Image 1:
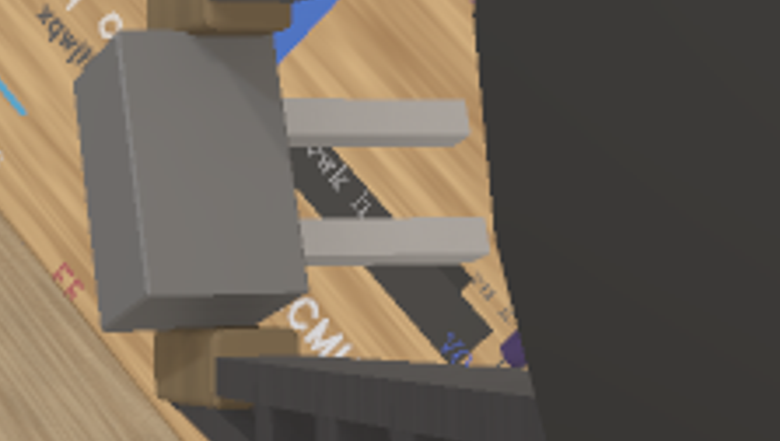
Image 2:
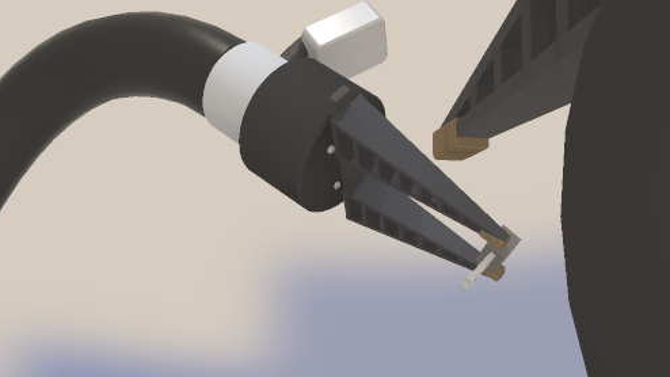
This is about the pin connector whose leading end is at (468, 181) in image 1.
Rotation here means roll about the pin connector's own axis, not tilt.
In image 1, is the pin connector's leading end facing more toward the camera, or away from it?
away
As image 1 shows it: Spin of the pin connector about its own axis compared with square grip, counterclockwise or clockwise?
counterclockwise
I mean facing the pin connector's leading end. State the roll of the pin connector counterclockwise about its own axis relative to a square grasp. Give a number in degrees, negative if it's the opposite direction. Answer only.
-15
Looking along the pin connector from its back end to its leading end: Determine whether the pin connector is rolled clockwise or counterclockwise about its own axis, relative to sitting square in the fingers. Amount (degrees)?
counterclockwise, 15°
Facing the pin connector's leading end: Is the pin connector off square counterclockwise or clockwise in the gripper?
clockwise
